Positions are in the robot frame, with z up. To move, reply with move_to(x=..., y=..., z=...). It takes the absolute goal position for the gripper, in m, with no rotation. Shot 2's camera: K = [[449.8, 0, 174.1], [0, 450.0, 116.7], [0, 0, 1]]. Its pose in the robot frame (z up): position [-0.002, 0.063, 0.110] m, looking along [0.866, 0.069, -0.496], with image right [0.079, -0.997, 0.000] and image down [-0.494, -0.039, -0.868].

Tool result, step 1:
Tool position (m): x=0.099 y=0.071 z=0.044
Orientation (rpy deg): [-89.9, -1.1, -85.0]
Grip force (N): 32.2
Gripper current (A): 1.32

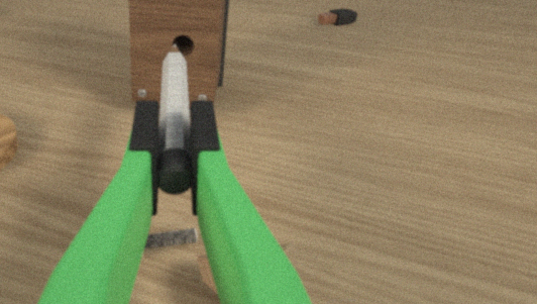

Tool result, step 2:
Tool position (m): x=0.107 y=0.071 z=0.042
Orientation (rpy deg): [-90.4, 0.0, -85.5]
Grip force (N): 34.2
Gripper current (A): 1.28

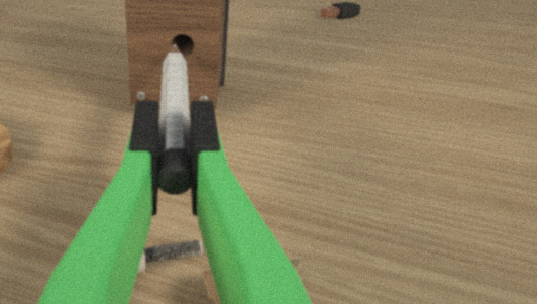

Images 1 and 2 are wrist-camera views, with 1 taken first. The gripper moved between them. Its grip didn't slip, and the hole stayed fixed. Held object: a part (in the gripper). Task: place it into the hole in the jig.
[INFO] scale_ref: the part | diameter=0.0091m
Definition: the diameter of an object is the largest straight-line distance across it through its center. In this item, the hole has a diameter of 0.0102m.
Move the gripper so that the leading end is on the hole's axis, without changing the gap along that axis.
move_to(x=0.107, y=0.068, z=0.041)

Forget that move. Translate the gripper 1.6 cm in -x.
move_to(x=0.091, y=0.071, z=0.042)
